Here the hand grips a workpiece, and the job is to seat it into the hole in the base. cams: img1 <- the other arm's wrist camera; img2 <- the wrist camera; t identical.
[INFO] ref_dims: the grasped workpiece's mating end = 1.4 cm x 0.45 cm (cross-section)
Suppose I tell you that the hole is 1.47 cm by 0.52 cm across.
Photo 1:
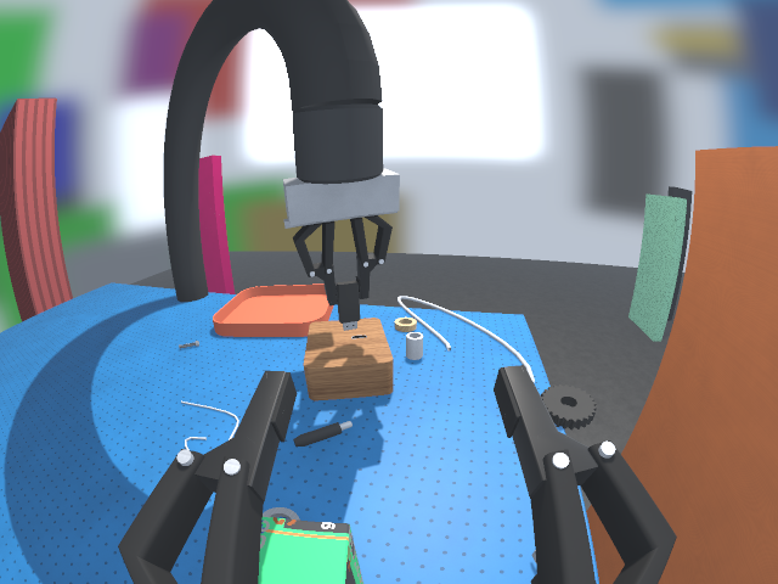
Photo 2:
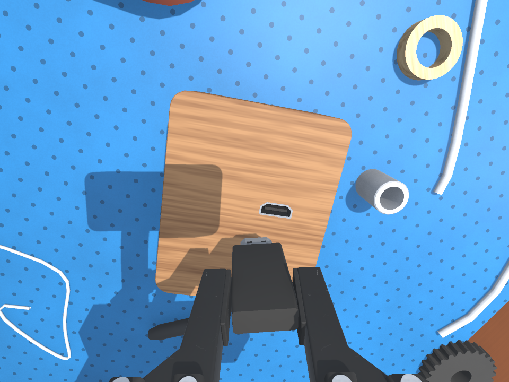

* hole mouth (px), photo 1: (359, 336)
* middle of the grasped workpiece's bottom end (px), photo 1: (350, 328)
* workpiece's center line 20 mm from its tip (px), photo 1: (348, 310)
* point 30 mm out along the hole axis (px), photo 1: (357, 310)
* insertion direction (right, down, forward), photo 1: [0.02, 0.95, 0.31]
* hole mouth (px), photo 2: (276, 210)
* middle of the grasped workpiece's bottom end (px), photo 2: (255, 241)
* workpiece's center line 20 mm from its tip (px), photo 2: (258, 266)
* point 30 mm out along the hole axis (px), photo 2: (285, 238)
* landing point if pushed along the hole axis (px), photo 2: (254, 227)
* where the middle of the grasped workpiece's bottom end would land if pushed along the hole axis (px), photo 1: (351, 342)
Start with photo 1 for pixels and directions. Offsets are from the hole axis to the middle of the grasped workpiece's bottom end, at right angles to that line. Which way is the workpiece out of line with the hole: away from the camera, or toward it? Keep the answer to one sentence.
It is out of line toward the camera.
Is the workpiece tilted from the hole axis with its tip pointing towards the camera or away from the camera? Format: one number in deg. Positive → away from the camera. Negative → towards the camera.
0.0
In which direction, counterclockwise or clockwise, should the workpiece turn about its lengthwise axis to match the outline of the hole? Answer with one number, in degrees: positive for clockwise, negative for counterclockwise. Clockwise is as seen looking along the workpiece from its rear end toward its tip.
11.8
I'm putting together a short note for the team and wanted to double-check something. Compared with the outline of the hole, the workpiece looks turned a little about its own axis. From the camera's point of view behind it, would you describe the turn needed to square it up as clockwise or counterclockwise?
Clockwise
